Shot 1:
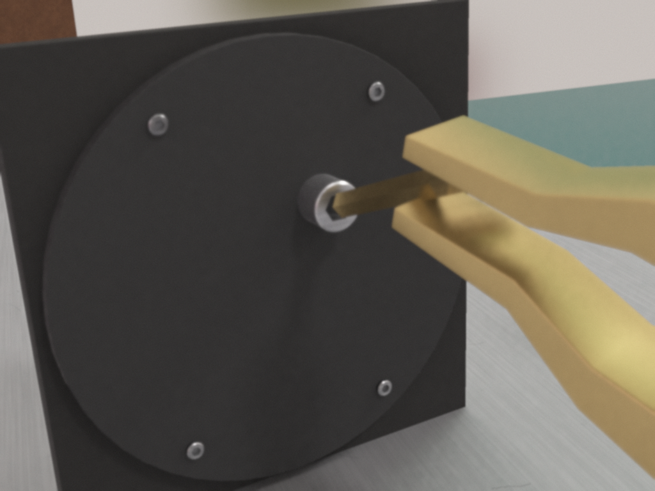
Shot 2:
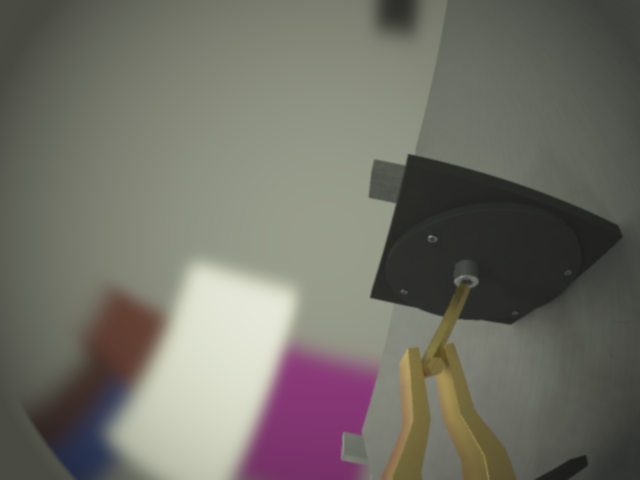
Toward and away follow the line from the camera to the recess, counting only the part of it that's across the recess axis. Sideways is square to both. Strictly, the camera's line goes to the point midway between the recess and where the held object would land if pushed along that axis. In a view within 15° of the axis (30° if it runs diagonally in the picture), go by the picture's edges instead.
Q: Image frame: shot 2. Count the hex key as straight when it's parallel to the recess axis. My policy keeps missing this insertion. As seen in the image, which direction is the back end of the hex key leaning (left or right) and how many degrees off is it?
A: Left, 19.0 degrees
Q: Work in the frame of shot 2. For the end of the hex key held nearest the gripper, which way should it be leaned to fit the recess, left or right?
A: right
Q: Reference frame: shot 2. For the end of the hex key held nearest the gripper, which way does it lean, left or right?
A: left
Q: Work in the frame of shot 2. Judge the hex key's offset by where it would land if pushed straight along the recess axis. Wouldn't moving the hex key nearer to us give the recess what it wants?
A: No
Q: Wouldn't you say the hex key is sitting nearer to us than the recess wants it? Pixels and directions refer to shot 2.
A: Yes
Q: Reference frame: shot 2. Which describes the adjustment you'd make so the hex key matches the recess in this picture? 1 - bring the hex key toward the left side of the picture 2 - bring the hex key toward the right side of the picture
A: 2
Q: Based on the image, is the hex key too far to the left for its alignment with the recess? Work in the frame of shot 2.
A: Yes
